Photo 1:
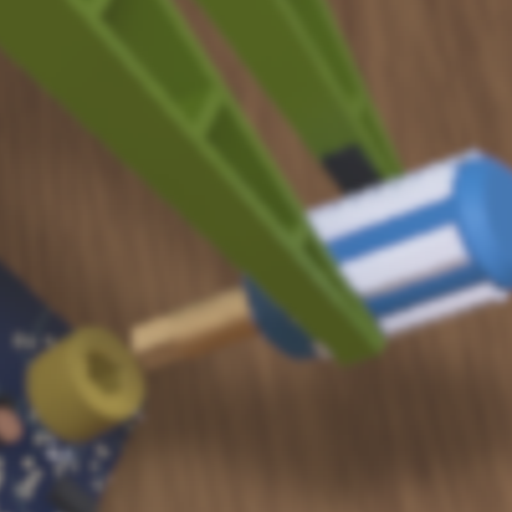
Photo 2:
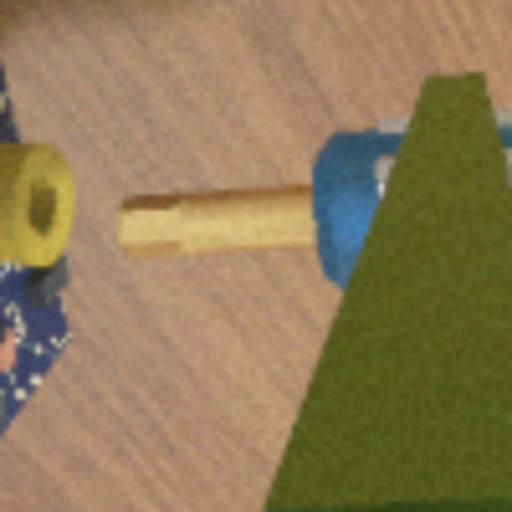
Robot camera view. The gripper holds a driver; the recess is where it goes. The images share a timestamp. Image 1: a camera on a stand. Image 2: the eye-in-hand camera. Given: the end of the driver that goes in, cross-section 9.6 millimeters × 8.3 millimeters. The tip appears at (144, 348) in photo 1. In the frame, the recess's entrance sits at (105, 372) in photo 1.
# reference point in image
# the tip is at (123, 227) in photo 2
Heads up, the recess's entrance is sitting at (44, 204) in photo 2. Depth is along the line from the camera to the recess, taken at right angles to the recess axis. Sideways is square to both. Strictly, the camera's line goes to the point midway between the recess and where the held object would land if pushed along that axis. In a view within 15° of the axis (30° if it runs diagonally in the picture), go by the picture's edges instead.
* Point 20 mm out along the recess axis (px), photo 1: (172, 329)
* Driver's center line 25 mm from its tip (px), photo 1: (247, 311)
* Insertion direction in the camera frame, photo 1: [-0.65, 0.35, 0.67]
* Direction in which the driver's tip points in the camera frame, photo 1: [-0.78, 0.22, 0.59]
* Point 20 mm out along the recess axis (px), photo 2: (157, 210)
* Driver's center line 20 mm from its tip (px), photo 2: (248, 219)
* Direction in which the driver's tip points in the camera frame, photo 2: [-1.00, 0.07, 0.03]
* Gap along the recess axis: 14 mm
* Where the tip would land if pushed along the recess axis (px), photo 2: (46, 223)
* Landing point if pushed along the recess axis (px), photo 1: (97, 378)
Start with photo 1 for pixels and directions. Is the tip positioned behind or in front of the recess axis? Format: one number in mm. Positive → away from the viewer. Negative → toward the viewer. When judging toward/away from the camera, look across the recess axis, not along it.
-3
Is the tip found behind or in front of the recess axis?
In front
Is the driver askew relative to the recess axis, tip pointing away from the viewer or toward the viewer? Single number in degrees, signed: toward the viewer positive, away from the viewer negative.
5
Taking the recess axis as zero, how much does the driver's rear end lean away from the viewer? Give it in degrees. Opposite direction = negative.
5
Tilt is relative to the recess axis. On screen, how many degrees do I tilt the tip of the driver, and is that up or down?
11°, down
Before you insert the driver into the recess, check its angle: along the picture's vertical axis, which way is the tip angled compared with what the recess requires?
Up
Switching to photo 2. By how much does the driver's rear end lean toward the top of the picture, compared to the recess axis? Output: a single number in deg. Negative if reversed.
6
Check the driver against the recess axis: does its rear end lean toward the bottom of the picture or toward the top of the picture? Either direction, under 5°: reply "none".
Up
